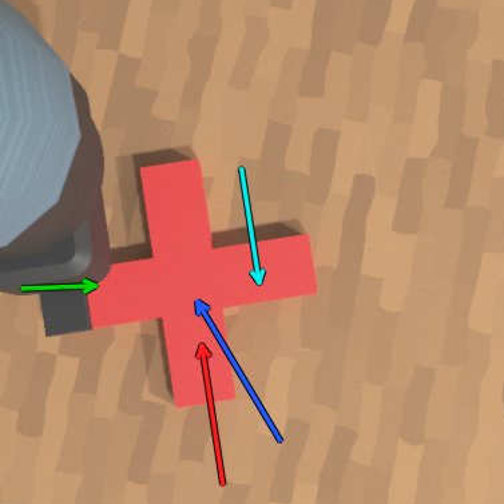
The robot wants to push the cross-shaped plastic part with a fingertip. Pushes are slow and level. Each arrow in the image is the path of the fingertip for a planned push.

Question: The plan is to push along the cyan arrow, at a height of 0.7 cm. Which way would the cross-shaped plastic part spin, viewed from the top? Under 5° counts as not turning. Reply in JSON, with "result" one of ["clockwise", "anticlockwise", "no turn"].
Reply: {"result": "clockwise"}
